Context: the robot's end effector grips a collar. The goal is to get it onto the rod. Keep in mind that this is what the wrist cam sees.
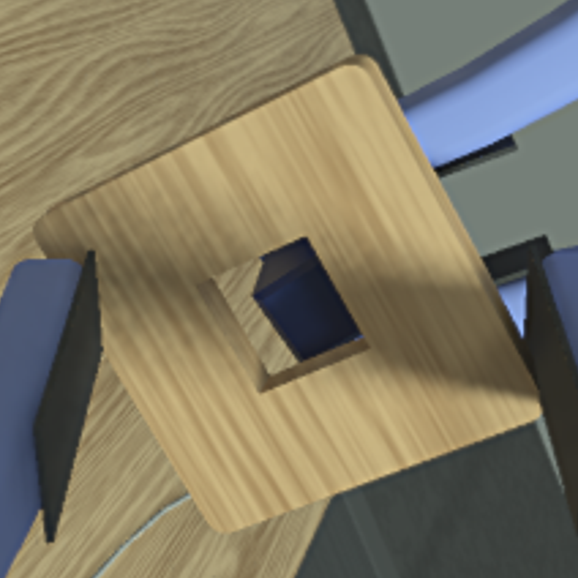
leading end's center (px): (292, 299)
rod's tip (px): (316, 311)
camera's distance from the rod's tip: 15.1 cm
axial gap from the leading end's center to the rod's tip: 6 mm
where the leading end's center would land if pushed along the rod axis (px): (296, 283)
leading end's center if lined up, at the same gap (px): (313, 328)
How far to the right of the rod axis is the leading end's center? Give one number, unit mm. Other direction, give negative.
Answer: -3
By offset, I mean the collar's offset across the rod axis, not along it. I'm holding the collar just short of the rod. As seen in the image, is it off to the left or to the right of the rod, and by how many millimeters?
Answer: To the left, 3 mm
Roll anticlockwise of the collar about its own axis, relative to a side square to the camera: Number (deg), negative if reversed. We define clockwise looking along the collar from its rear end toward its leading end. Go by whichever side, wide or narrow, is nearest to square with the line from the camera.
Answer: -31.9
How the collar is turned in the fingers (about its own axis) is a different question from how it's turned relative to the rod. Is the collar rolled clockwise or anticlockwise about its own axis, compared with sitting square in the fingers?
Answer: anticlockwise
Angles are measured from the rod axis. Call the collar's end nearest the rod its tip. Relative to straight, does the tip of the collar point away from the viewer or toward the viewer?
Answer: toward
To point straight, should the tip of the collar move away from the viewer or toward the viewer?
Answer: away
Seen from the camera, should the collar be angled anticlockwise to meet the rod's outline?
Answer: Yes
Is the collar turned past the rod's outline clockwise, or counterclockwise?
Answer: clockwise
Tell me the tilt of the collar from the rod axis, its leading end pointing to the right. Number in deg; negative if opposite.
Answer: +8.6
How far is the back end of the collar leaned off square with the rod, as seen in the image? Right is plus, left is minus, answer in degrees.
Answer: -8.6°
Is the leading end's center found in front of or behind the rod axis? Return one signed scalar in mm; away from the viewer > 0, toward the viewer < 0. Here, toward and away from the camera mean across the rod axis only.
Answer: -3
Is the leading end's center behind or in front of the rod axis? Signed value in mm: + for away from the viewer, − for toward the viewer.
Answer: -3
